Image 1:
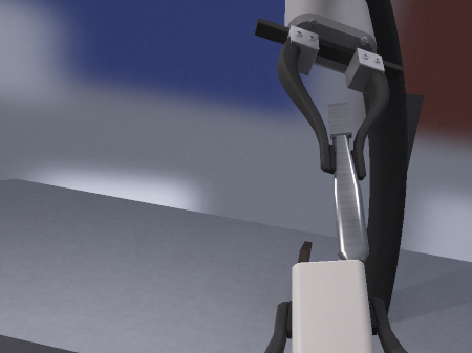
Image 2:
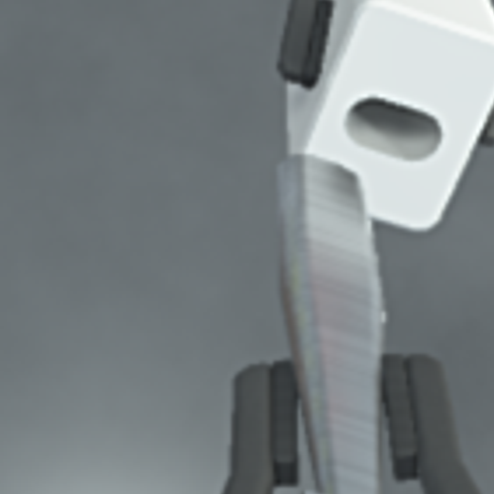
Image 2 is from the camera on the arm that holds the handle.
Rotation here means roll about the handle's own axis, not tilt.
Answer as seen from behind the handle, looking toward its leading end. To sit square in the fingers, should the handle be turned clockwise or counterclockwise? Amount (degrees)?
25 degrees counterclockwise
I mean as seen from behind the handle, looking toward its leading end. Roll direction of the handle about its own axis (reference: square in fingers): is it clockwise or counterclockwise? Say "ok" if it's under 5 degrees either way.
Clockwise
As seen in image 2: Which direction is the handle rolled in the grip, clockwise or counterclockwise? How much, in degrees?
25 degrees clockwise
